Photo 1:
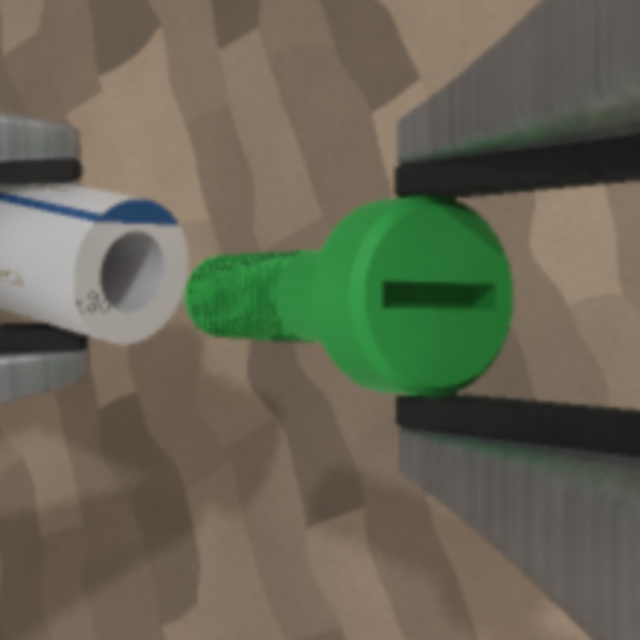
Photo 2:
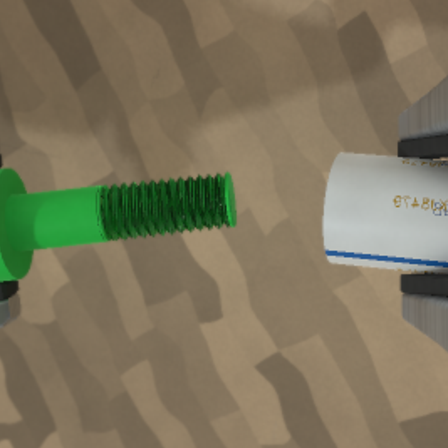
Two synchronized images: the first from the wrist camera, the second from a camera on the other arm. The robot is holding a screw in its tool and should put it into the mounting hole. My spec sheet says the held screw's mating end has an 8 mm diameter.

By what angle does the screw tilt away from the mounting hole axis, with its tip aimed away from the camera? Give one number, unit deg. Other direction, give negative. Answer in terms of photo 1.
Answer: 17
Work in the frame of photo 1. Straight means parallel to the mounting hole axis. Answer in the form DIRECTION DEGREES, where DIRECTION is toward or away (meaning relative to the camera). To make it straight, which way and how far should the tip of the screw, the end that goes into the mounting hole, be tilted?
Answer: toward 17
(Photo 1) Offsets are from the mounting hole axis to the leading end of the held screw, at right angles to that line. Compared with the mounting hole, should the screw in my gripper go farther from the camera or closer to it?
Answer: It should go farther from the camera.
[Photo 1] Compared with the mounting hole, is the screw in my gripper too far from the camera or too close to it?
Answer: It's too close to the camera.
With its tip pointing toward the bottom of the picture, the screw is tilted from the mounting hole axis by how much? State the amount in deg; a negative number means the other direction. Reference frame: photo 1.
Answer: 7
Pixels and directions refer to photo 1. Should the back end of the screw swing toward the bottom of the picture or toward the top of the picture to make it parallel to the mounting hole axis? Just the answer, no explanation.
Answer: down
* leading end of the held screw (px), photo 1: (220, 296)
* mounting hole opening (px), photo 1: (132, 271)
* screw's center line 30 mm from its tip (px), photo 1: (399, 295)
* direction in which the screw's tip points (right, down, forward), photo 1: [-0.52, 0.03, 0.85]
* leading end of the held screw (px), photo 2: (232, 199)
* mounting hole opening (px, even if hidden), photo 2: (337, 207)
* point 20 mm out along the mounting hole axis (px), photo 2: (198, 195)
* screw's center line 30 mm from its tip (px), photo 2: (10, 223)
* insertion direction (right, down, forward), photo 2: [0.98, 0.08, -0.20]
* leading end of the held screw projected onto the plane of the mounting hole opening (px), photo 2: (335, 208)
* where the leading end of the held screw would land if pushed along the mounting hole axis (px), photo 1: (123, 271)
